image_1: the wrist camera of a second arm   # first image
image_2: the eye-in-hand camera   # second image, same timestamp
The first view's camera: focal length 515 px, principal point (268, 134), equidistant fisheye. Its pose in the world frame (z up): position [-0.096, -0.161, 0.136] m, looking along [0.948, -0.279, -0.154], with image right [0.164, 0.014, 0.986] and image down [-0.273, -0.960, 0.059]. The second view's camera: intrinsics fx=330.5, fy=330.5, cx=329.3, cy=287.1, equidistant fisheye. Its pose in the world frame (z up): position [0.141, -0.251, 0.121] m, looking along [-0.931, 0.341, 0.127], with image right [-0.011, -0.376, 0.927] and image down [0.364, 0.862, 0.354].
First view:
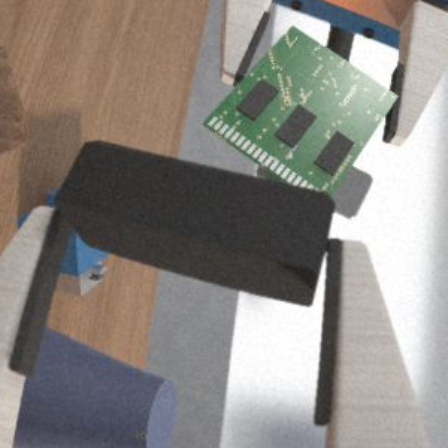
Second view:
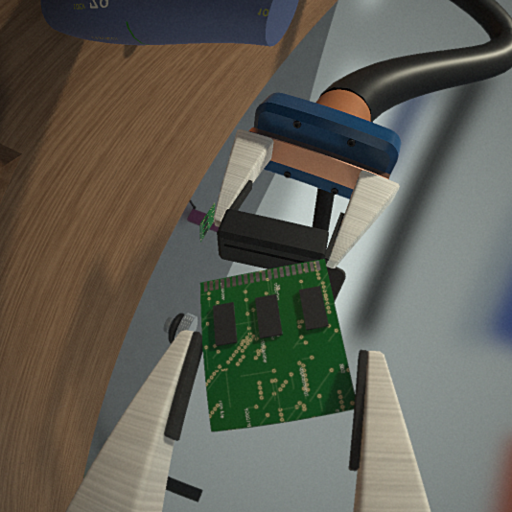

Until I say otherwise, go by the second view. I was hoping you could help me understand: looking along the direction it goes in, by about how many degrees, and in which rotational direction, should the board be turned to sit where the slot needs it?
14° clockwise
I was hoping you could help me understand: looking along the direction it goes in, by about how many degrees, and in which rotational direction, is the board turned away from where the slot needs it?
14° counterclockwise
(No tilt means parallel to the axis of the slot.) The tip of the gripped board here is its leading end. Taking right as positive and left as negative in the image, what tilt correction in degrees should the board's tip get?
19°
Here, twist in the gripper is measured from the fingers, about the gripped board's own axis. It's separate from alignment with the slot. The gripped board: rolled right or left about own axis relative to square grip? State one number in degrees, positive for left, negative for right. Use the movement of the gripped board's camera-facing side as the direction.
-1
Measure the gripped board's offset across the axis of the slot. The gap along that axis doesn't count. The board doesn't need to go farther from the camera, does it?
Yes, it does.
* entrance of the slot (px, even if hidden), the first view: (212, 197)
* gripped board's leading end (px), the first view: (261, 166)
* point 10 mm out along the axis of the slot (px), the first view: (226, 158)
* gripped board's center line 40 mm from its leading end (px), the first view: (331, 77)
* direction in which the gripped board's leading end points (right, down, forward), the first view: [-0.56, 0.69, -0.46]
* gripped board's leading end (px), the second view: (261, 271)
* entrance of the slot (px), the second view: (268, 254)
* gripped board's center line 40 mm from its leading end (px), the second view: (278, 392)
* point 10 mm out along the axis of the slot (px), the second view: (263, 272)
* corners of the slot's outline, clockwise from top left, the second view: (223, 243), (314, 263), (314, 266), (223, 246)
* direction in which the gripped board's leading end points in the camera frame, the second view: [-0.20, -0.88, 0.43]
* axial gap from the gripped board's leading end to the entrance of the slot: 28.6 mm
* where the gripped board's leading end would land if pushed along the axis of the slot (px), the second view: (279, 209)
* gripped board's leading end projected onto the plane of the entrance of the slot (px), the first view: (232, 256)
